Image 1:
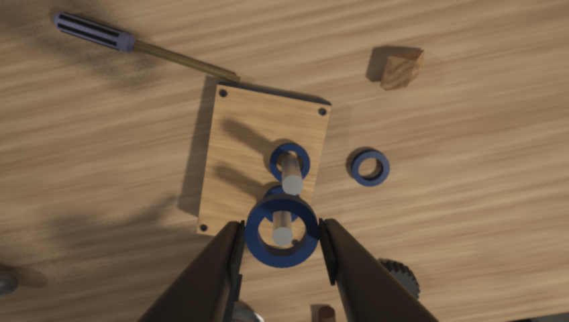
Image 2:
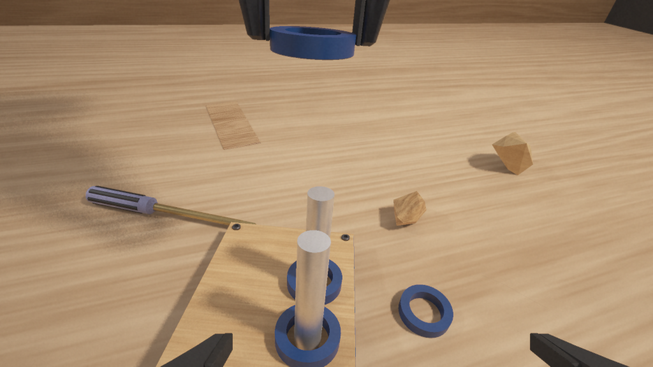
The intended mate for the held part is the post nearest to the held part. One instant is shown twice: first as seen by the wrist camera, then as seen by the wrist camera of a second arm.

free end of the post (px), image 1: [292, 185]
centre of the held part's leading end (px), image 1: [281, 227]
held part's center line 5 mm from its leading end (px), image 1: [282, 232]
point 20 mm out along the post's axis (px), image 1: [294, 196]
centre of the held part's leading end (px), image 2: [312, 52]
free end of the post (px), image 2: [321, 193]
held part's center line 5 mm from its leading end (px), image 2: [313, 37]
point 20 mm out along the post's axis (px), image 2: [323, 154]
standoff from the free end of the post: 60.9 mm
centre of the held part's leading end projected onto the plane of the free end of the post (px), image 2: [305, 193]
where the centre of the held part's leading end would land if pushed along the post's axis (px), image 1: [280, 185]

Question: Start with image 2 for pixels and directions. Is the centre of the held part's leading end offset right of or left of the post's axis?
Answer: left
